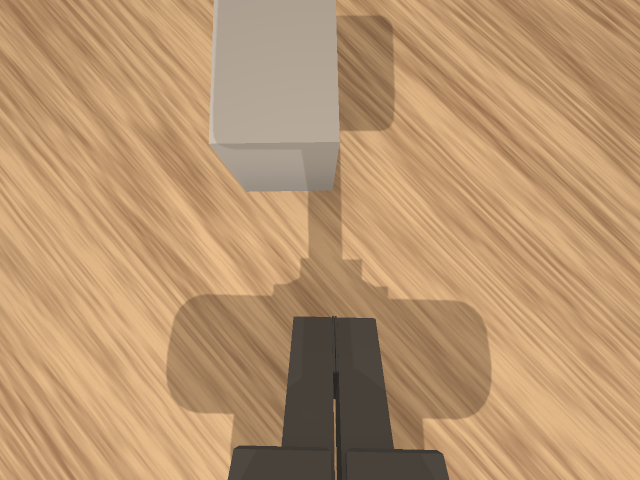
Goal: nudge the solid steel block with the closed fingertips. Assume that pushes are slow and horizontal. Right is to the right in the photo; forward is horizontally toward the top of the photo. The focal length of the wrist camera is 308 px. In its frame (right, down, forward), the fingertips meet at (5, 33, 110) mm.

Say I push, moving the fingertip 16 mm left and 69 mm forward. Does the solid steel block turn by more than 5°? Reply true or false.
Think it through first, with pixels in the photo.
The push goes from (333, 331) to (292, 148).
In the photo, it goes mostly up.
The center of mass is at (283, 111). Projected to the push's height, it's at (282, 105).
The push's line passes through the center of mass.
Pushing up, through the center of mass, slides it with almost no turn.
Answer: false
